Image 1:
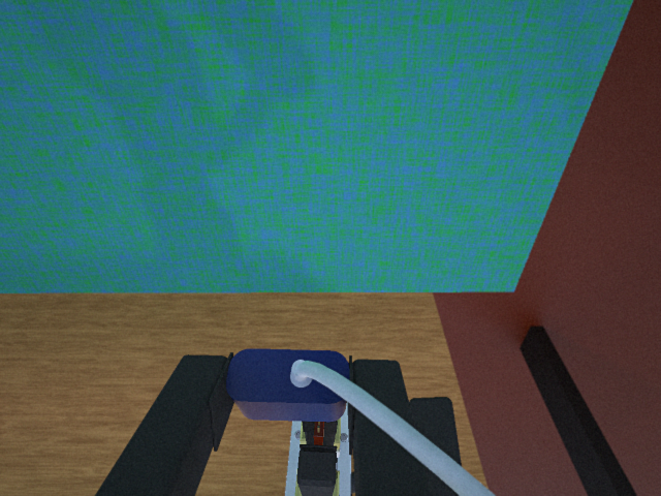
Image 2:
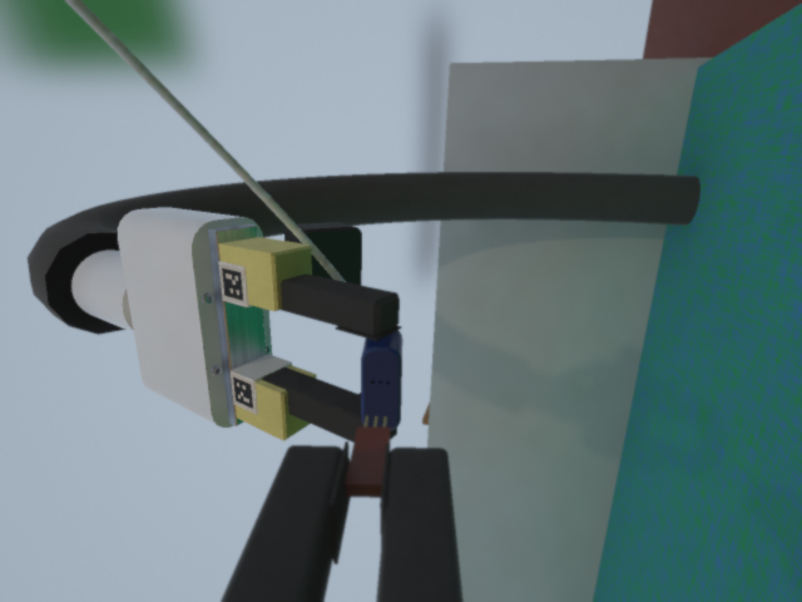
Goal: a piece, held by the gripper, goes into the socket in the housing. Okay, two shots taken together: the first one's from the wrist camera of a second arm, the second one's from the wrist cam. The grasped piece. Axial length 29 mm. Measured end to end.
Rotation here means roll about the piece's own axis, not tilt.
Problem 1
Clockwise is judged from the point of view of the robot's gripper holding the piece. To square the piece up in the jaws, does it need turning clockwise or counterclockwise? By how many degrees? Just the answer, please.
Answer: 0°
